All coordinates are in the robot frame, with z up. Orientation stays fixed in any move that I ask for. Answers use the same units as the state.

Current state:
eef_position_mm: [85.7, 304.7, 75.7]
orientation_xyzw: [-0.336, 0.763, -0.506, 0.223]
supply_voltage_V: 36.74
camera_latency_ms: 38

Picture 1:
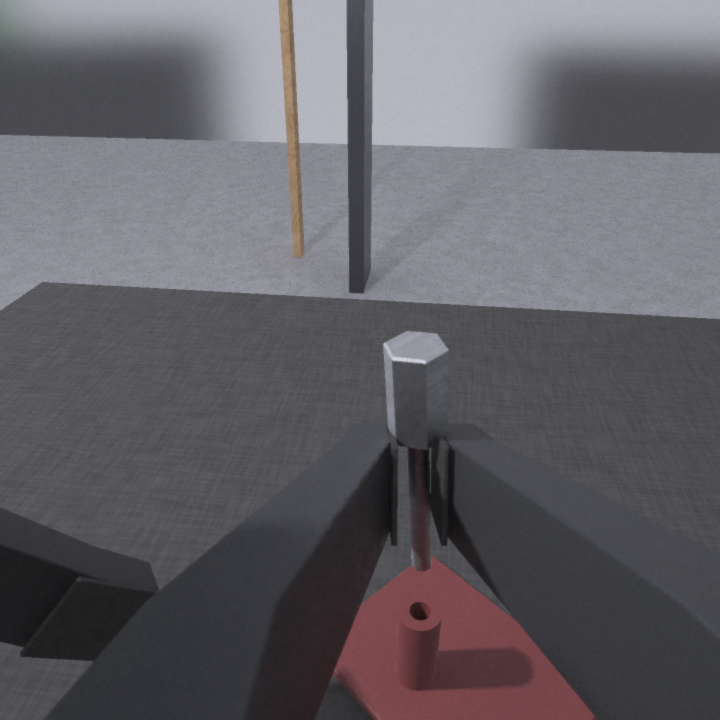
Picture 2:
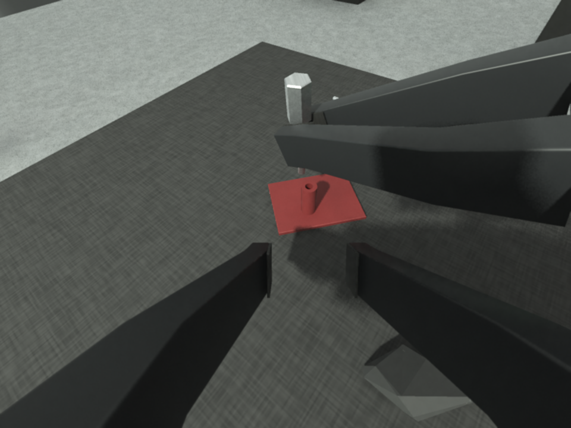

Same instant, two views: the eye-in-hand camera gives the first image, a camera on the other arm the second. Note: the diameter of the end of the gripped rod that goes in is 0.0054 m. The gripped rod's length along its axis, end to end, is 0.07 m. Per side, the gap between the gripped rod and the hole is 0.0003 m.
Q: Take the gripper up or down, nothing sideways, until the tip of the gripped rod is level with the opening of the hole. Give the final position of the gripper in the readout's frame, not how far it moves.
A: [85.7, 304.7, 64.6]
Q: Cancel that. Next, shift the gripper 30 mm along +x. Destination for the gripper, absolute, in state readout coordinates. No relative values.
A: [115.7, 304.7, 75.7]
